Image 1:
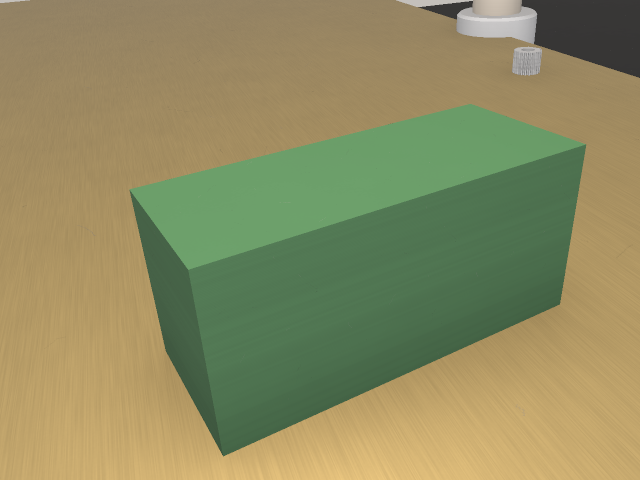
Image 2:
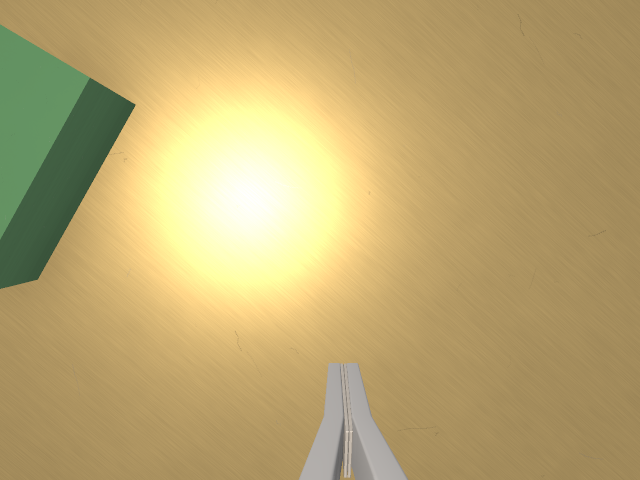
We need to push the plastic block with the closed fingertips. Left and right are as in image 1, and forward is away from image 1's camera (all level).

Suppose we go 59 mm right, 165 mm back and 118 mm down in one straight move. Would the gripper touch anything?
No.
